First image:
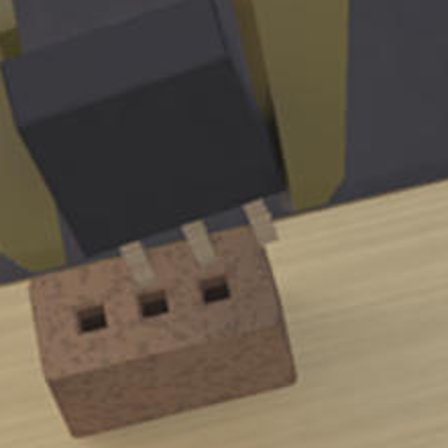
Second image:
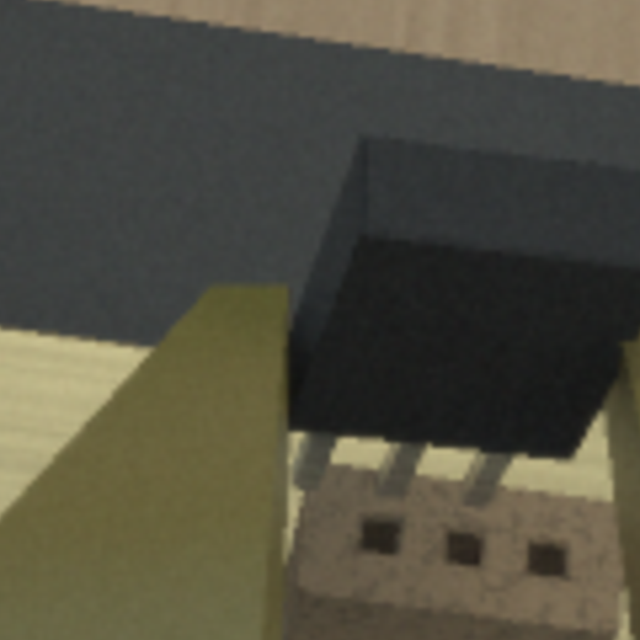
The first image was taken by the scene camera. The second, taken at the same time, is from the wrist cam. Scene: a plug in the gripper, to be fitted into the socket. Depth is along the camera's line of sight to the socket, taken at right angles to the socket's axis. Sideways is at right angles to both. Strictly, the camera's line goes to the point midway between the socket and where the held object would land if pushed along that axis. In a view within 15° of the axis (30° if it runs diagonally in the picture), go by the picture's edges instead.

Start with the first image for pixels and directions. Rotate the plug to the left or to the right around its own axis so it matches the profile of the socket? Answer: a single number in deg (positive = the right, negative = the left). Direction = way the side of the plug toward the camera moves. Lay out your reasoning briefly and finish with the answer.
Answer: Across its lower end, its midline runs from (138, 280) to (276, 232)
Matched to the socket, that would run from (137, 275) to (278, 237)
So it's rolled about 4° to the right
Answer: -4
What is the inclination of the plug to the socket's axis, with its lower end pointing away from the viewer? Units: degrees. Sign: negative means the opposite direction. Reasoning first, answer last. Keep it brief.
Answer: Lower end at (207, 256)
30 mm back along its center line: (117, 65)
If it were straight, that would be at (147, 77)
The difference has a component of 22.7 px away from the viewer
At about 11.65 px/mm, that's 22.7 / 11.65 = 1.9 mm
Its top leans asin(1.9 / 30) = 4° that way, so its lower end points toward the viewer
Answer: -4
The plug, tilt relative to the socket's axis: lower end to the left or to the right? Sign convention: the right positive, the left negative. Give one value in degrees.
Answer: 3
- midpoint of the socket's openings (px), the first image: (153, 302)
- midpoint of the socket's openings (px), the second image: (464, 546)
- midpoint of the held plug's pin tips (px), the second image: (389, 487)
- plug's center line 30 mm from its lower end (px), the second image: (513, 211)
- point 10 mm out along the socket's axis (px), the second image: (493, 457)
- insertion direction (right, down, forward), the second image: [-0.15, 0.56, 0.81]
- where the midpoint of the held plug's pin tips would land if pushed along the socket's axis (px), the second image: (375, 535)
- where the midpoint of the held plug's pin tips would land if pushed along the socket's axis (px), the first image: (217, 285)
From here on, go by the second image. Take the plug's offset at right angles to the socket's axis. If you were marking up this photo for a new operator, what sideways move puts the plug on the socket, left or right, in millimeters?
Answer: Right, 5.2 mm
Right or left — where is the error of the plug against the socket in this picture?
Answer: Left
